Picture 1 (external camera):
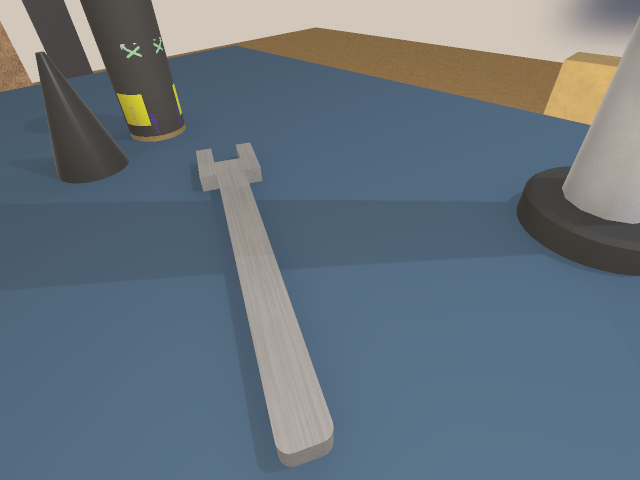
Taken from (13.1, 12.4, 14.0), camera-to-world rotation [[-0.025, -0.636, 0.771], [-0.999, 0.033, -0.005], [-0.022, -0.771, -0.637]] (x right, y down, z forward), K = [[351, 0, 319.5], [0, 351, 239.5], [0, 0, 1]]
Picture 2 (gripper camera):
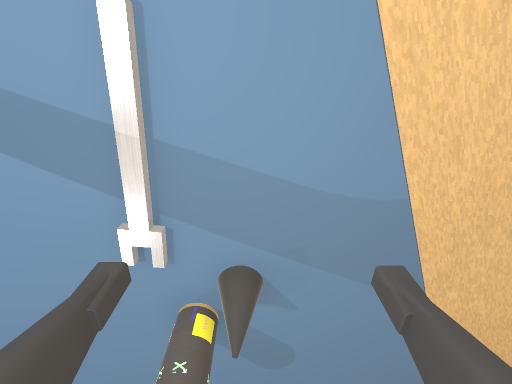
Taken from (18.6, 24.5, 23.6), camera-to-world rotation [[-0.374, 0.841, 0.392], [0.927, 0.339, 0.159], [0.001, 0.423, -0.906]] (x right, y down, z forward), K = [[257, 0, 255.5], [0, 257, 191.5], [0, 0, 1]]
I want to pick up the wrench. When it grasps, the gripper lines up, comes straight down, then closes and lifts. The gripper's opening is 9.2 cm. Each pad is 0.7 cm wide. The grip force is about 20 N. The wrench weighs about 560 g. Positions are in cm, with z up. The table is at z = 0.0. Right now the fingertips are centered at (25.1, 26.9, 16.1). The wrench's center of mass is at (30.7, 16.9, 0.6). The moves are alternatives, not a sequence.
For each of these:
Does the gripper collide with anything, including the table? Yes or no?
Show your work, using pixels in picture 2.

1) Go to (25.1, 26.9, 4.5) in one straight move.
Path of the gripper's tip: (251, 273) to (253, 168)
Height above the table: 16.1 cm to 4.5 cm
Nothing is in the way.
Answer: No

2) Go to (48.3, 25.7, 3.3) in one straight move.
Path of the gripper's tip: (251, 273) to (170, 334)
Height above the table: 16.1 cm to 3.3 cm
After 19.0 cm, a finger hits the cone at (235, 331).
Answer: Yes

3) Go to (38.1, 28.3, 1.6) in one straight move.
Path of the gripper's tip: (251, 273) to (221, 267)
Height above the table: 16.1 cm to 1.6 cm
Nothing is in the way.
Answer: No

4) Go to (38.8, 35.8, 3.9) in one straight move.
Path of the gripper's tip: (251, 273) to (282, 307)
Height above the table: 16.1 cm to 3.9 cm
After 18.7 cm, a finger hits the cone at (235, 309).
Answer: Yes

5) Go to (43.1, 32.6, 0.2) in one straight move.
Path of the gripper's tip: (251, 273) to (242, 299)
Height above the table: 16.1 cm to 0.2 cm
After 21.0 cm, the body of the gripper hits the cone at (237, 355).
Answer: Yes
